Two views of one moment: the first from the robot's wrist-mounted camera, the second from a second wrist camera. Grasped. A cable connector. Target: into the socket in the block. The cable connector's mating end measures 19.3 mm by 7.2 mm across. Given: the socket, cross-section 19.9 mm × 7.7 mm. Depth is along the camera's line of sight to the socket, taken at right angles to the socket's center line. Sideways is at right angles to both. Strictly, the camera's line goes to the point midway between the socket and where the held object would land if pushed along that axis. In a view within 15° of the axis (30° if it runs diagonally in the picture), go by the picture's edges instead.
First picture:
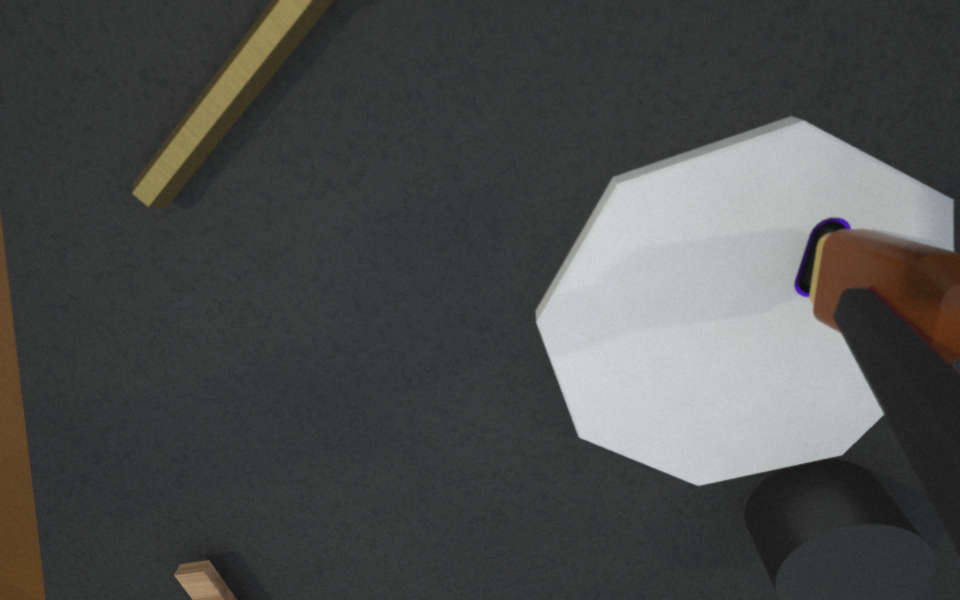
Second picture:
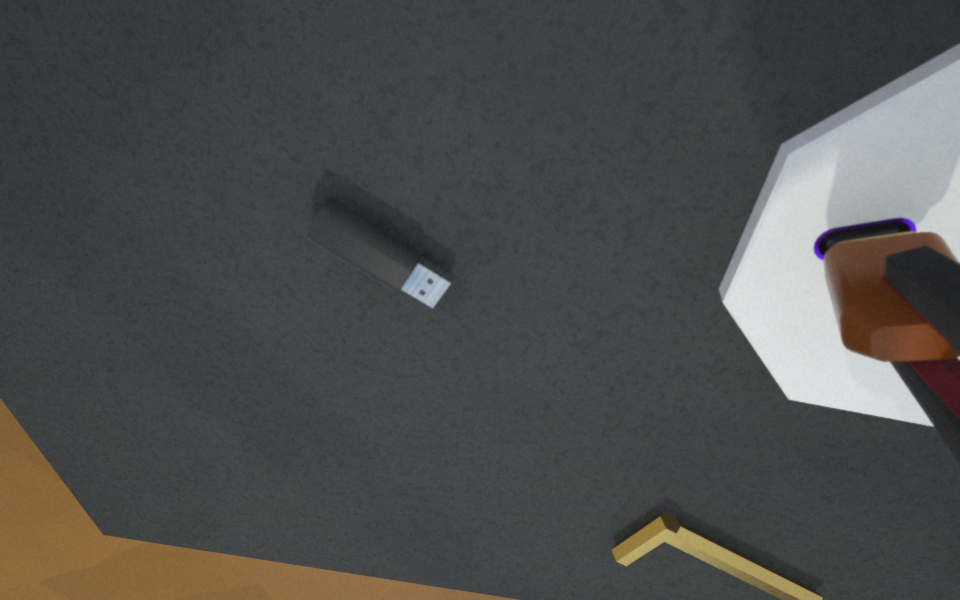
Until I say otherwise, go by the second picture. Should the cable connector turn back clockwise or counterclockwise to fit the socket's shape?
clockwise
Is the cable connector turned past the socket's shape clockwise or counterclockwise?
counterclockwise
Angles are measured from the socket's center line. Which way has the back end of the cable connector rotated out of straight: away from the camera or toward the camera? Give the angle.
Toward the camera, 9°
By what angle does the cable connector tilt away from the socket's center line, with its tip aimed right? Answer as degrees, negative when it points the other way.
+6
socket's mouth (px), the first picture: [821, 258]
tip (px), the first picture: [826, 270]
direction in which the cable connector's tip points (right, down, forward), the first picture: [-0.02, -0.31, 0.95]
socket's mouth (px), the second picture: [863, 240]
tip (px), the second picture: [876, 249]
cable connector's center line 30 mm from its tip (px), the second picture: [906, 316]
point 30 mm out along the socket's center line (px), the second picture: [918, 311]
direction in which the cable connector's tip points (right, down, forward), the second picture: [0.35, -0.53, 0.77]
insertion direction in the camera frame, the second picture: [0.18, -0.58, 0.79]
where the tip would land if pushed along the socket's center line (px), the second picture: [869, 240]
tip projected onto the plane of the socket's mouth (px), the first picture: [818, 263]
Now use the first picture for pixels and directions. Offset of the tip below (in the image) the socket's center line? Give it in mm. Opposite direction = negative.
+1.3
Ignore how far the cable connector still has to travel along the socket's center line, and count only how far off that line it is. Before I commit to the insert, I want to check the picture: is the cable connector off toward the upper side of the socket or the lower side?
It's off toward the lower side in the picture.
